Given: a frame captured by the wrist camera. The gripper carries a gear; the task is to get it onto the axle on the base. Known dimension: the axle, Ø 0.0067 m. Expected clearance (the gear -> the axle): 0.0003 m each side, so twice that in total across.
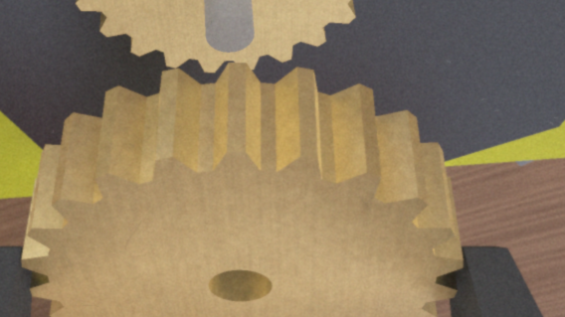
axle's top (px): (229, 34)
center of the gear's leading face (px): (241, 206)
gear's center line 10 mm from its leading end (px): (240, 278)
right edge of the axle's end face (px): (254, 33)
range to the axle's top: 12.2 cm
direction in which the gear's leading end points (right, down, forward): [0.03, -0.83, 0.55]
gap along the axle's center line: 27.8 mm
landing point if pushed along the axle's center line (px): (230, 41)

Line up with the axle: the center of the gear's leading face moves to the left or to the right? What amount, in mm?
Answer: 0.0 mm

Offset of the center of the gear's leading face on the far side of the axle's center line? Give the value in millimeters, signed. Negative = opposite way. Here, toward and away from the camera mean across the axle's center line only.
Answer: +1.3

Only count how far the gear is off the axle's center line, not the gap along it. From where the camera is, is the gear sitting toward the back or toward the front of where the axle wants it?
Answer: back

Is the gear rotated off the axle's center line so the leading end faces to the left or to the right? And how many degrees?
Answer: right, 3°

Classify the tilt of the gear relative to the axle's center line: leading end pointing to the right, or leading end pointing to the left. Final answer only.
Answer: right
